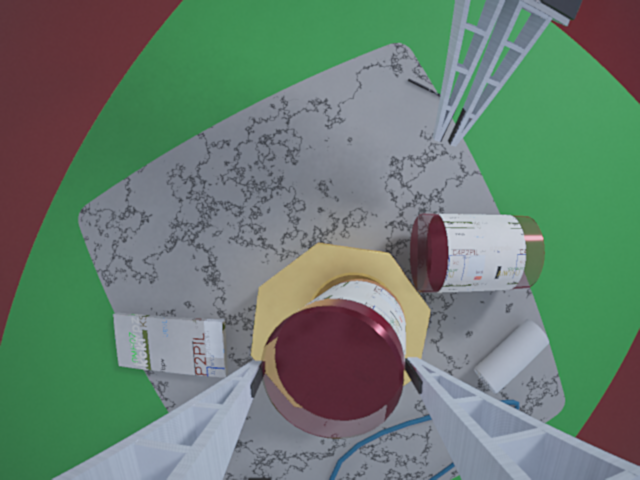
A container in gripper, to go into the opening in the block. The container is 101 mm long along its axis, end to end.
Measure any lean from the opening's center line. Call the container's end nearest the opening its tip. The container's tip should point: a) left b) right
a
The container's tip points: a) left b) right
b
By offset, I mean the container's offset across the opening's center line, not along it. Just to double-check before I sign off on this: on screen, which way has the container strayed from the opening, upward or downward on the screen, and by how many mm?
Upward, 2 mm
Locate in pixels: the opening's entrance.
(353,318)
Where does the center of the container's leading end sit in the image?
(359,324)
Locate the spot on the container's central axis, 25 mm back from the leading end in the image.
(354,333)
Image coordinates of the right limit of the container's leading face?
(402,325)
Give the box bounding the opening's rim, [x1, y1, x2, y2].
[309, 275, 396, 359]
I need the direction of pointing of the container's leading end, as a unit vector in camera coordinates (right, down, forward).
[0.22, 0.02, 0.98]
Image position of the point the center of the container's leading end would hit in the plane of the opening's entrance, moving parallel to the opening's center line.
(356,316)
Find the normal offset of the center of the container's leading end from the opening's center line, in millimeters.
3
